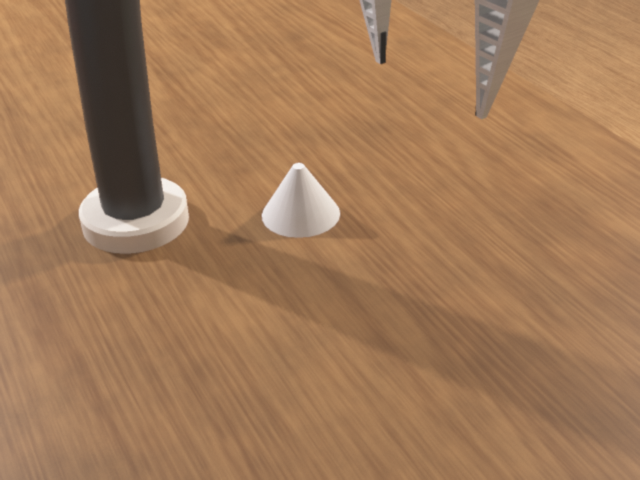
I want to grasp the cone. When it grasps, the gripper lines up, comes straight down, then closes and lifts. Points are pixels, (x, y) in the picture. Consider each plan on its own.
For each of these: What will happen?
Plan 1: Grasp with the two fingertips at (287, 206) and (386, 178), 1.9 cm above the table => A finger hits the cone on the way in.
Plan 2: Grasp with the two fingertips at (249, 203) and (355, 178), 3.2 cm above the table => It slips out as the fingers close.
